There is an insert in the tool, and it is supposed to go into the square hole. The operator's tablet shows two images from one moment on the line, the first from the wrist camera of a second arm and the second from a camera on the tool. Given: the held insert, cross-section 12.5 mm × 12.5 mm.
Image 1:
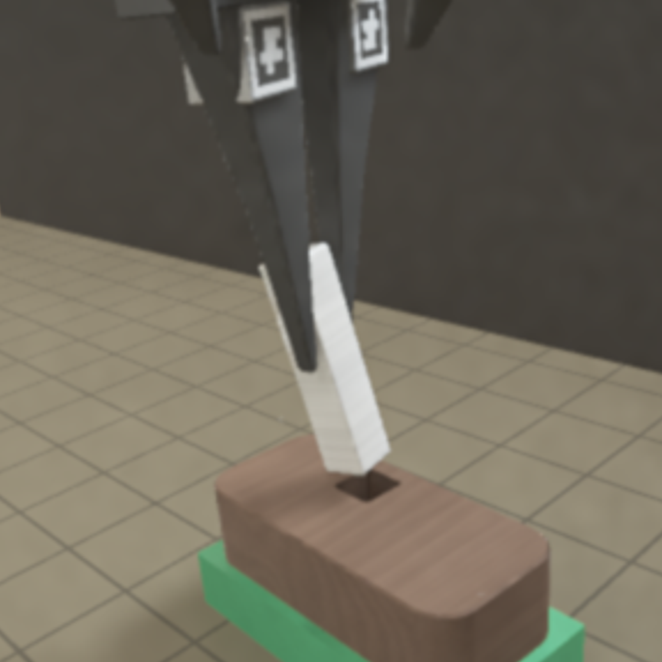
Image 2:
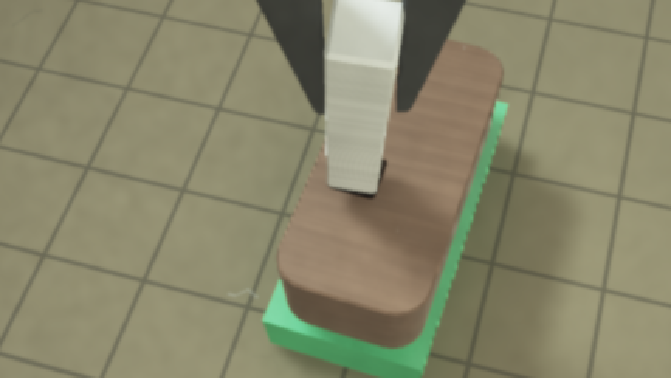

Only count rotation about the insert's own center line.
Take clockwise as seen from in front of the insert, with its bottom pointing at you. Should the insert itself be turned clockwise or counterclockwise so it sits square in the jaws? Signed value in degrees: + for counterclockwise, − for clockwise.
-10
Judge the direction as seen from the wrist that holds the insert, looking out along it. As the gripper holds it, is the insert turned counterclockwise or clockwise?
clockwise
